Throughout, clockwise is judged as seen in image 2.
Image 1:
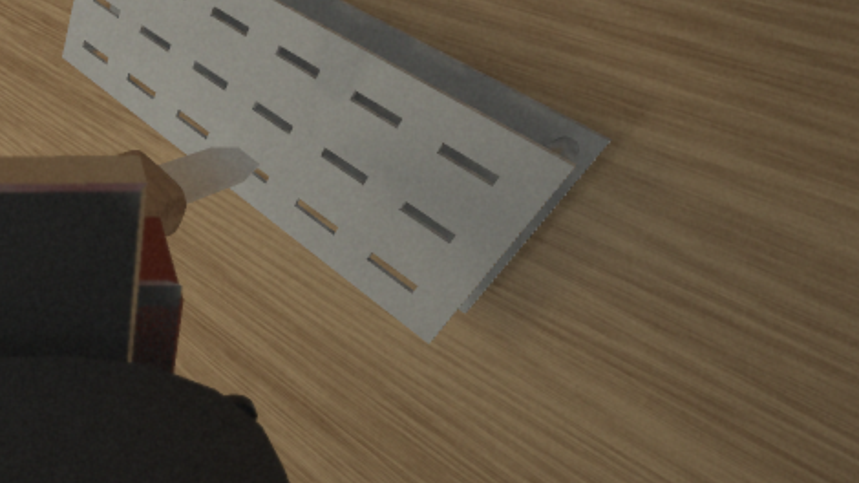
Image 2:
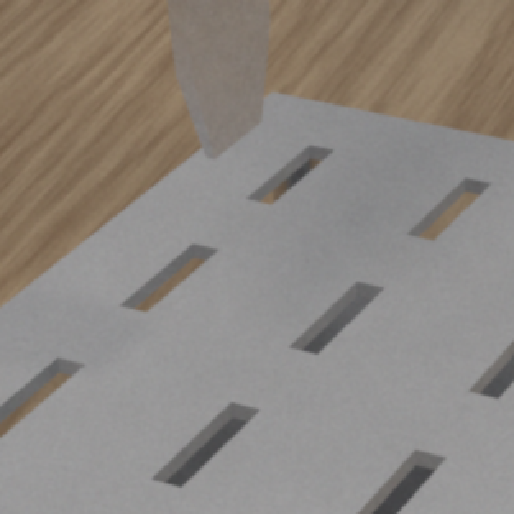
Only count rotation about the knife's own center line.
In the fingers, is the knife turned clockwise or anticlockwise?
clockwise
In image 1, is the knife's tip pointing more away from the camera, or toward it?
away
